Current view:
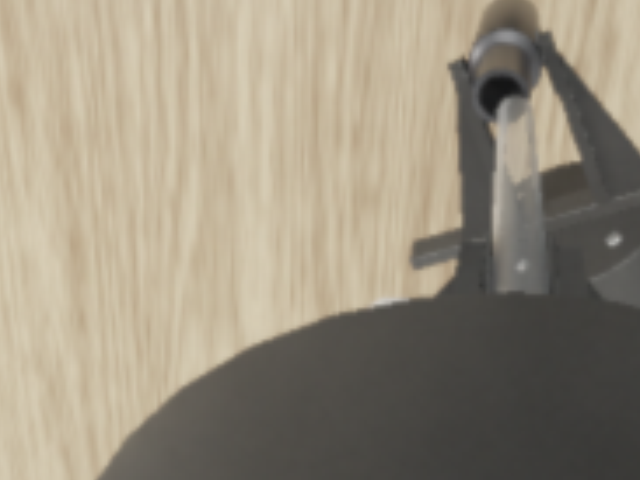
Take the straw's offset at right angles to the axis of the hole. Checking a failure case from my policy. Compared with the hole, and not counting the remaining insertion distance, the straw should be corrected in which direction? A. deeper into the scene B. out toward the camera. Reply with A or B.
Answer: B

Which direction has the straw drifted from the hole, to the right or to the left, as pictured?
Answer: It has drifted to the right.

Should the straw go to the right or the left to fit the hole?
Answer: It should go to the left.

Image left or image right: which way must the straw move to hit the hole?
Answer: Image left

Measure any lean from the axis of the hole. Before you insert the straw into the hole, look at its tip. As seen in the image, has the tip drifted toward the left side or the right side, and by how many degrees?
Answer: The left side, 2 degrees

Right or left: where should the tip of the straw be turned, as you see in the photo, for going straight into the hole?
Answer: right
